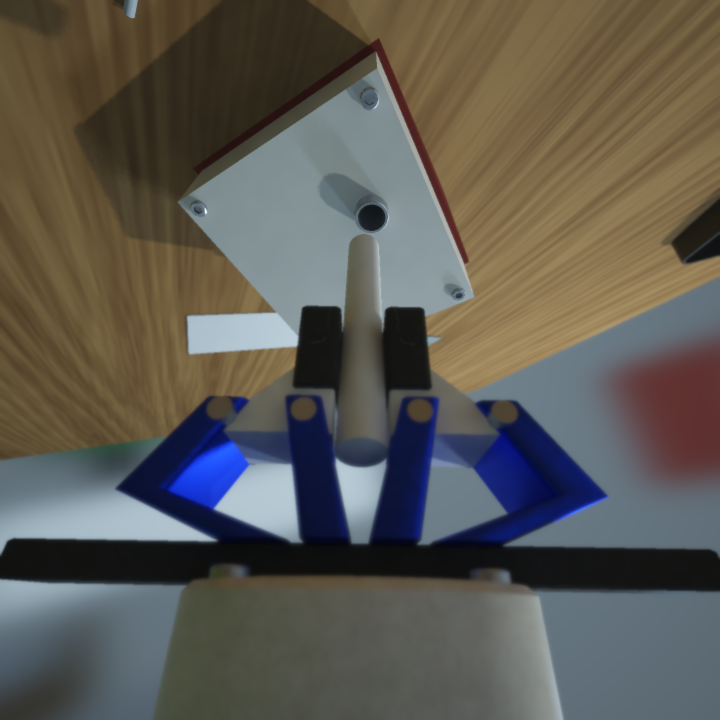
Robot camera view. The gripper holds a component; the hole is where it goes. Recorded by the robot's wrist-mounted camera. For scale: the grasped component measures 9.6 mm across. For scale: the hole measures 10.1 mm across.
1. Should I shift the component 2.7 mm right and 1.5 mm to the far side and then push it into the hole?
No. Tilt the component's tail end 2 degrees to the far side, pivoting on its leading end. Then make that move, and push it straight in.
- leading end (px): (363, 248)
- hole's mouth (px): (371, 218)
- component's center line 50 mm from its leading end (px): (362, 354)
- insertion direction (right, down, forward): [0.01, -0.72, 0.70]
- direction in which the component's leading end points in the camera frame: [0.01, -0.69, 0.72]
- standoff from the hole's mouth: 23.8 mm
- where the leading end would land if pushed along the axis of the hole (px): (364, 214)
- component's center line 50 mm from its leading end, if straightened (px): (362, 361)
